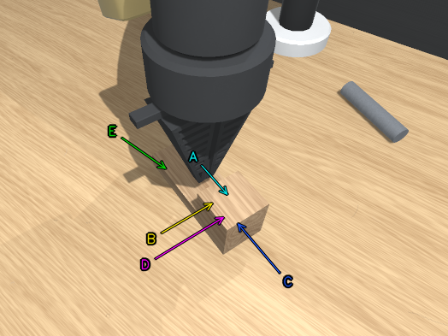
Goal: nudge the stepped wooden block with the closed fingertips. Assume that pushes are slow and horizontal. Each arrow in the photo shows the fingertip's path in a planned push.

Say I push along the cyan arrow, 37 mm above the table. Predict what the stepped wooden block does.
It slides along with almost no turn.
